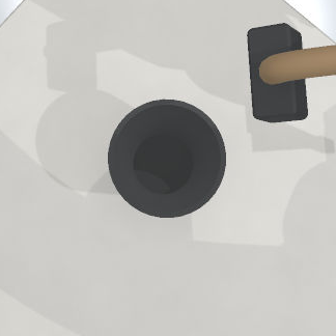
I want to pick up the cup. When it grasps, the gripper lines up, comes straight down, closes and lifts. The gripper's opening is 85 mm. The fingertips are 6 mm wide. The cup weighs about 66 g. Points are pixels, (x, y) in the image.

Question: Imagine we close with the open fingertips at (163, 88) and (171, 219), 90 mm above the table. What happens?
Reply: It's held firmly, and lifts cleanly.
